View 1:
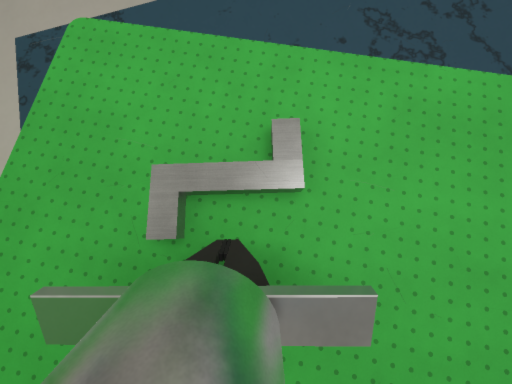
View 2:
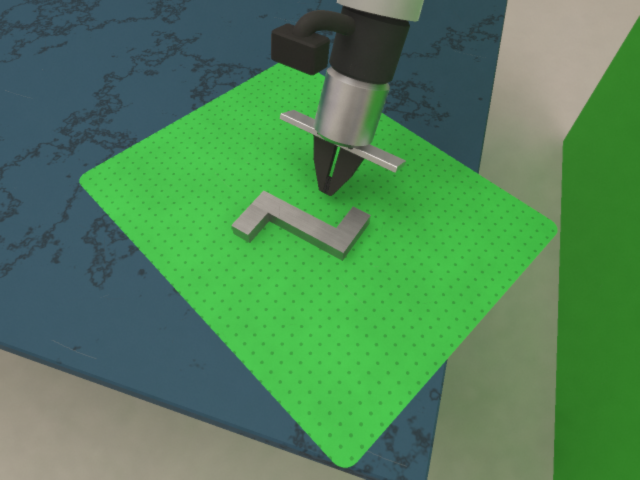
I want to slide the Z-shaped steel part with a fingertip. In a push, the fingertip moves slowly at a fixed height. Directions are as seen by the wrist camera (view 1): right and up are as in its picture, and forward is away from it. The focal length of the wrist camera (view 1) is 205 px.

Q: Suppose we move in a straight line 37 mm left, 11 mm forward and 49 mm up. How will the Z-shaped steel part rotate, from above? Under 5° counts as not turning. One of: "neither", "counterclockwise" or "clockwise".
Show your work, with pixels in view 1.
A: The push goes from (228, 242) to (179, 172).
In view 1, it goes mostly up.
The center of mass is at (228, 178).
The push's line passes left of the center of mass.
Pushing up, left of the center of mass, turns it clockwise.
Answer: clockwise

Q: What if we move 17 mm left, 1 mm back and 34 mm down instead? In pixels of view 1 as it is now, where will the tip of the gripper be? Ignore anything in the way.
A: (203, 294)
